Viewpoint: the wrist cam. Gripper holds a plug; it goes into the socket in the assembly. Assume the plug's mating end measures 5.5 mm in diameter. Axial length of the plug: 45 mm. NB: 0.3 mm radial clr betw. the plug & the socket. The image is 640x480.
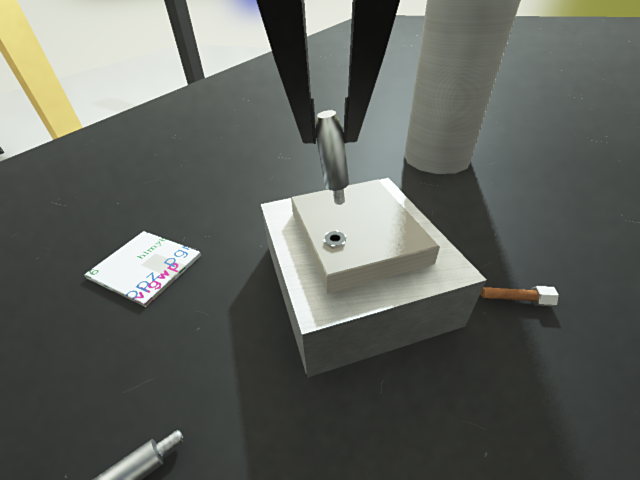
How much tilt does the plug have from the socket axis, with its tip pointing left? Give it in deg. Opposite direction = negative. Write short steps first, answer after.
Tip at (339, 202)
30 mm back along its center line: (331, 147)
If it were straight, that would be at (340, 146)
The difference has a component of 9.2 px left
At about 2.28 px/mm, that's 9.2 / 2.28 = 4.0 mm
Its upper end leans asin(4.0 / 30) = 8° that way, so its tip points right
Final answer: -8
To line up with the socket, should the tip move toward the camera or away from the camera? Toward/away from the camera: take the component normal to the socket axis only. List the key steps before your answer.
Tip at (339, 202), socket at (335, 238)
Gap along the axis ≈ 22.0 mm
Pushed straight in, it lands at (339, 236)
Its miss has a component of 2.0 px away from the camera
Scale that way ≈ 1.21 px/mm
Offset = 2.0 / 1.21 = 1.7 mm
Final answer: toward
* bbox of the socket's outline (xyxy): [329, 234, 340, 241]
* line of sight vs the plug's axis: 55°
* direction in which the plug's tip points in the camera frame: [0.17, 0.76, 0.63]
